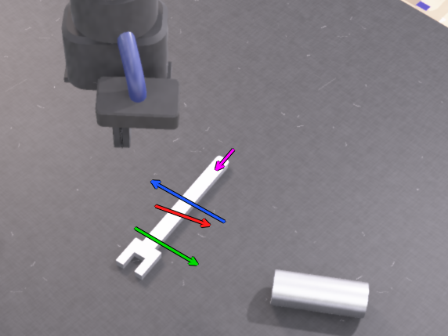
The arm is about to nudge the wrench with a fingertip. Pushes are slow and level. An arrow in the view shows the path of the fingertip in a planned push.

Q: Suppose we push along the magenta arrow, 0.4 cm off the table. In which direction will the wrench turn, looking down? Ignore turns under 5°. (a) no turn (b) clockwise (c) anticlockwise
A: a
